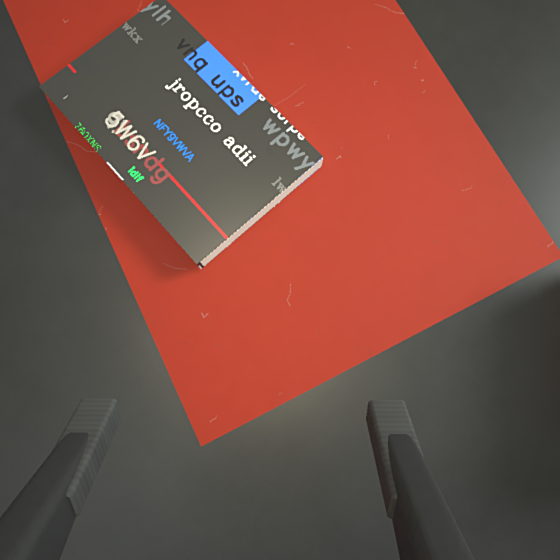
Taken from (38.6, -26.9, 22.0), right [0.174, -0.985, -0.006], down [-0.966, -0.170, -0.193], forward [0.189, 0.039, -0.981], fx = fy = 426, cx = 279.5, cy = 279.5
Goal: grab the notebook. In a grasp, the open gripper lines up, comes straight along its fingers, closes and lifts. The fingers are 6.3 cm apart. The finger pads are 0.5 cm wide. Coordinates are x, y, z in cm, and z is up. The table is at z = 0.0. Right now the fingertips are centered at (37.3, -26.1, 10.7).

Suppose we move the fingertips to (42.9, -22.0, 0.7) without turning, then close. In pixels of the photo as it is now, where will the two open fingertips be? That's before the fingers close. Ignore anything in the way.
(141, 262) and (263, 263)

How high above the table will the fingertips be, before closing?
0.7 cm

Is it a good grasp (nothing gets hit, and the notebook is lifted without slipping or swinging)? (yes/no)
no

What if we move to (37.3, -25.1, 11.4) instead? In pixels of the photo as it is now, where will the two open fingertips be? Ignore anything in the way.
(68, 404) and (330, 405)

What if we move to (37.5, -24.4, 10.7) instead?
(55, 388) and (299, 390)

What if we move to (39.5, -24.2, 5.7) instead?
(134, 328) and (298, 329)

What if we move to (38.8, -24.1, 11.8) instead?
(35, 333) and (298, 334)
